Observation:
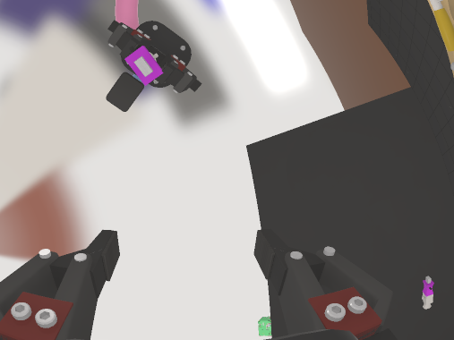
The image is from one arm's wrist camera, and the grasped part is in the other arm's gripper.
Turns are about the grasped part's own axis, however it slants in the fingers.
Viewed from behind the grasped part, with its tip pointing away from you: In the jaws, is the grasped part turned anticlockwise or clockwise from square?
anticlockwise
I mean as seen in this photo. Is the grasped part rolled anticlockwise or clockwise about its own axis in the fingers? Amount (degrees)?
clockwise, 17°
